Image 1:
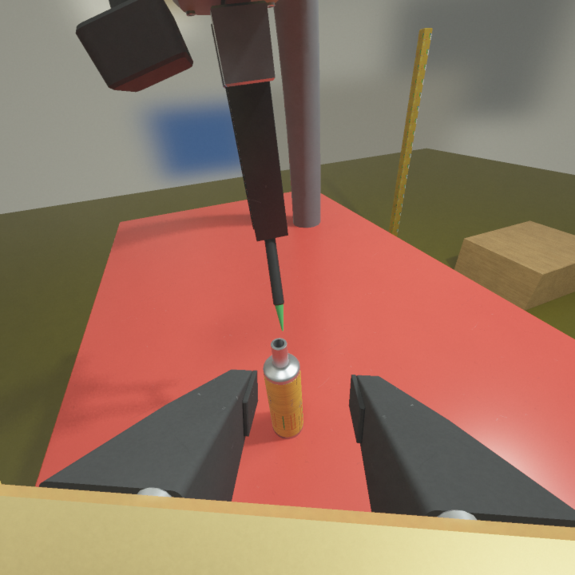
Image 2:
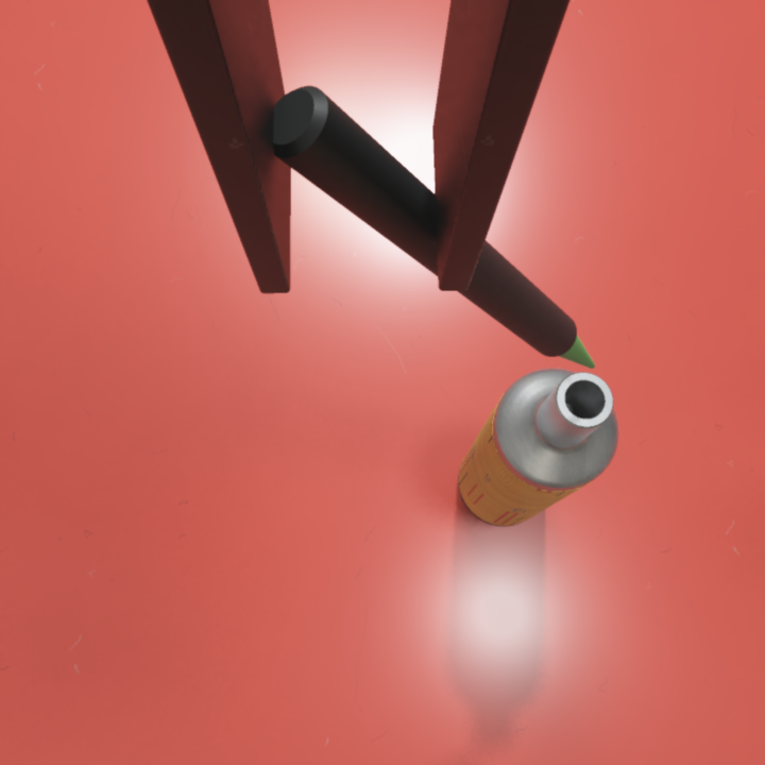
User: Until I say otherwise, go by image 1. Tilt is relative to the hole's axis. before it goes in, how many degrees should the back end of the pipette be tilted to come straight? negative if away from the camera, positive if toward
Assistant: +33°
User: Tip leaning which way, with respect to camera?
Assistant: Toward the camera.
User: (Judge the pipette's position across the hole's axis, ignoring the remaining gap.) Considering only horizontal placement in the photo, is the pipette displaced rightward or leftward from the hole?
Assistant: It's displaced rightward.
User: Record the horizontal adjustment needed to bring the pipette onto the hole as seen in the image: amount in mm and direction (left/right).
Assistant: 3.9 mm left
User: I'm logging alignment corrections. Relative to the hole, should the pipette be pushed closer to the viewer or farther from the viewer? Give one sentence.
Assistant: It should be pushed closer to the viewer.
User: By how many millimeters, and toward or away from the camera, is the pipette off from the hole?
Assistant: 1.5 mm away from the camera.
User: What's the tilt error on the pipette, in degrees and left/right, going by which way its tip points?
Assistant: 2° right
